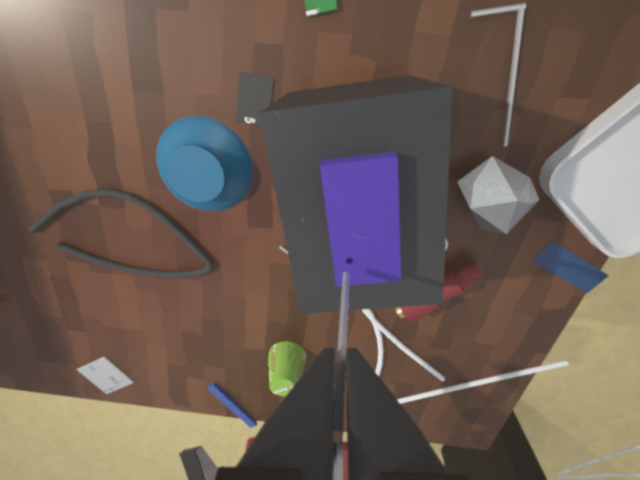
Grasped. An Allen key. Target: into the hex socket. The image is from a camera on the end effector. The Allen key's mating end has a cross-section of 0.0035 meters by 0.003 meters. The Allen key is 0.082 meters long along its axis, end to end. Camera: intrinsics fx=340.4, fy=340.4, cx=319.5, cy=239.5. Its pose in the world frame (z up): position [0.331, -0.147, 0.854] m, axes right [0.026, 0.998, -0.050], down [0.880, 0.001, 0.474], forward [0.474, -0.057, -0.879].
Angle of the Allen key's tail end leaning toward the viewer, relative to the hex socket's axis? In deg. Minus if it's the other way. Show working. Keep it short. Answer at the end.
Tip at (346, 274)
50 mm back along its center line: (341, 353)
If it were straight, that would be at (348, 356)
The difference has a component of 2.4 px toward the viewer
At about 2.1 px/mm, that's 2.4 / 2.1 = 1.1 mm
Its tail end leans asin(1.1 / 50) = 1° that way, so its tip points away from the viewer
Answer: +1
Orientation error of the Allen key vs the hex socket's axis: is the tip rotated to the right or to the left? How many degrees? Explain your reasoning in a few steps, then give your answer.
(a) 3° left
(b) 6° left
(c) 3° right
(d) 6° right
Tip at (346, 274)
50 mm back along its center line: (341, 353)
If it were straight, that would be at (348, 356)
The difference has a component of 6.8 px to the left
At about 2.92 px/mm, that's 6.8 / 2.92 = 2.3 mm
Its tail end leans asin(2.3 / 50) = 3° that way, so its tip points to the right
Answer: c
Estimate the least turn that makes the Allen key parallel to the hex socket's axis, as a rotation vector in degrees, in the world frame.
[-3, 1, 0]
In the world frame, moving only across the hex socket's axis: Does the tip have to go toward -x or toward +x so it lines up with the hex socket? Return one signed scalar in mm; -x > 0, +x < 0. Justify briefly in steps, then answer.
Move to the right ≈ 1.8 mm, along [-0.05, 1.00, 0.00]
Move away from the viewer ≈ -1.9 mm, along [1.00, 0.05, 0.00]
x: 1.8 × -0.05 + -1.9 × 1.0 = -2.0 mm
Answer: +2.0
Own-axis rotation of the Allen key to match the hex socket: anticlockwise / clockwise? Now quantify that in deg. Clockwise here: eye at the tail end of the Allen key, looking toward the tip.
Can't tell exactly from this view: somewhere between 11° clockwise and 28° anticlockwise. A closer look or another angle would help.
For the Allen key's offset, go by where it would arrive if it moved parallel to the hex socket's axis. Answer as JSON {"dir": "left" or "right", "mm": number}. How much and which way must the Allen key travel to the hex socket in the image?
{"dir": "right", "mm": 1.8}
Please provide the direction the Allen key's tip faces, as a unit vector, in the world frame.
[0.02, 0.05, -1.00]
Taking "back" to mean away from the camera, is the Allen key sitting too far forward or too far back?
too far back
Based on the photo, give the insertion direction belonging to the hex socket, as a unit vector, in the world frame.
[0.00, 0.00, -1.00]
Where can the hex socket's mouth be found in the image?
(349, 261)
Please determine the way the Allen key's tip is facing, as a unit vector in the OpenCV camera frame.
[0.10, -0.46, 0.88]
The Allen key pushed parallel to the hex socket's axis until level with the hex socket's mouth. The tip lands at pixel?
(345, 264)
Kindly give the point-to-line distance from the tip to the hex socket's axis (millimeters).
2.7
